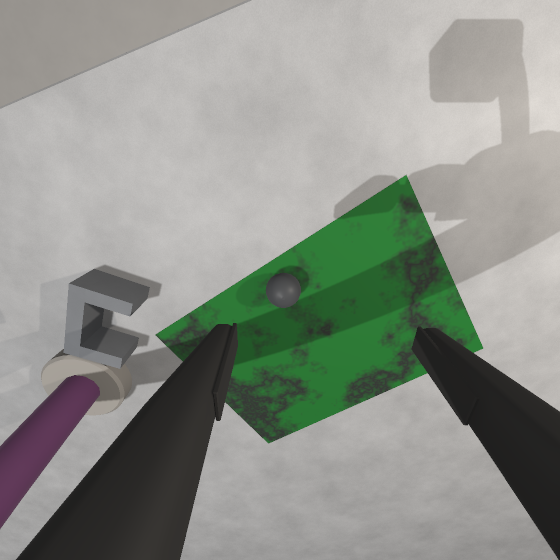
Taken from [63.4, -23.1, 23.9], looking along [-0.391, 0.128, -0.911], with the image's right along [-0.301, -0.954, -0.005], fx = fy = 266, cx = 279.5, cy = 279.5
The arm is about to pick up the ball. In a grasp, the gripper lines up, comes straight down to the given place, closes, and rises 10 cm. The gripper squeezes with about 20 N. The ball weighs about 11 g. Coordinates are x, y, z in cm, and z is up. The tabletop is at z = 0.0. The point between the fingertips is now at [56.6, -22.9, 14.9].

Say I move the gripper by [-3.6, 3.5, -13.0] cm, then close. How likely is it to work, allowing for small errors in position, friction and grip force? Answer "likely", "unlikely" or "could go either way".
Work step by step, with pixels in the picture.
Open fingertips: [237, 289] and [315, 291]
Their height above the table: 1.9 cm
Way in: clear.
The fingers overlap it by 1.4 cm from their tips.
Width at the pads: 3.1 cm
Once gripped, the pads press on it about 10° from head-on.
Weight: about 11 g
Center of mass: [283, 290], 0.1 cm horizontally from the middle of where it's gripped
The pads can hold that.
Answer: likely

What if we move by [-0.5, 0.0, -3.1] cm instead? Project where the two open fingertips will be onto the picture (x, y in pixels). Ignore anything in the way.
[250, 305] and [387, 308]

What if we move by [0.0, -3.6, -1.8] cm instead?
[317, 290] and [476, 293]
